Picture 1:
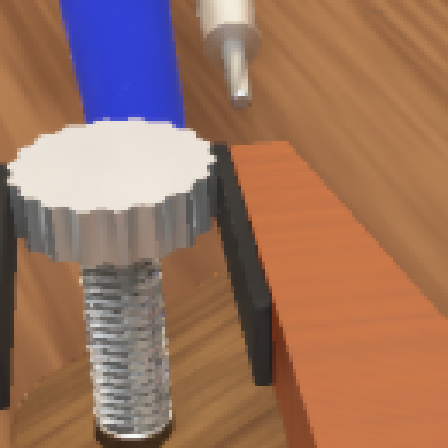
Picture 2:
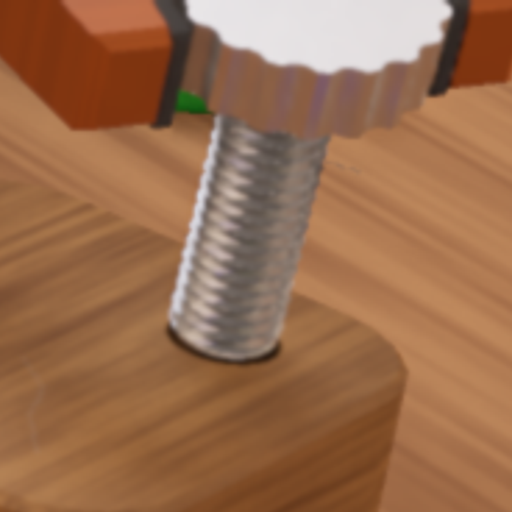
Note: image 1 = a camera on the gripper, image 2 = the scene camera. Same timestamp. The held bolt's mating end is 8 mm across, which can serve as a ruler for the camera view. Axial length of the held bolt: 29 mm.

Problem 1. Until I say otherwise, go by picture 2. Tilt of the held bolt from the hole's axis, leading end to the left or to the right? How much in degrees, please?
2° left
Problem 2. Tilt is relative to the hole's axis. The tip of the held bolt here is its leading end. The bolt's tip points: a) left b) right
a
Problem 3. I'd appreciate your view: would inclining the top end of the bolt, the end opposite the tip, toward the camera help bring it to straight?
No
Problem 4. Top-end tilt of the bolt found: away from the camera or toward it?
The top end is tilted 13° toward the camera.
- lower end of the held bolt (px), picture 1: [134, 417]
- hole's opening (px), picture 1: [134, 423]
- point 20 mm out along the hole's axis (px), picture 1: [104, 284]
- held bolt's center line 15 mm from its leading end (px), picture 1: [122, 292]
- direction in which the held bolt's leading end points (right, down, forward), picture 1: [0.09, 0.88, 0.47]
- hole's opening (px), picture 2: [224, 338]
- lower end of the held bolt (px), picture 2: [224, 327]
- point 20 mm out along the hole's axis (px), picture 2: [274, 76]
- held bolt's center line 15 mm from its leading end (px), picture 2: [266, 156]
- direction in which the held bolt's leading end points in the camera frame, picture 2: [-0.13, 0.70, 0.70]
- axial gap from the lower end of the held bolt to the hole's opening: 0.9 mm
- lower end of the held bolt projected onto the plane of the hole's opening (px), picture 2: [222, 338]
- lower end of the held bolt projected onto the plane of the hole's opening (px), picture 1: [135, 423]
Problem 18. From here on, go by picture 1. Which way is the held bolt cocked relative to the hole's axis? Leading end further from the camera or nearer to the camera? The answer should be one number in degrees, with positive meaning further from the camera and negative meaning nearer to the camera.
-12
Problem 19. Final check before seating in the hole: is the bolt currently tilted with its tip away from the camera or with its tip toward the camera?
It is tilted with its tip 12° toward the camera.
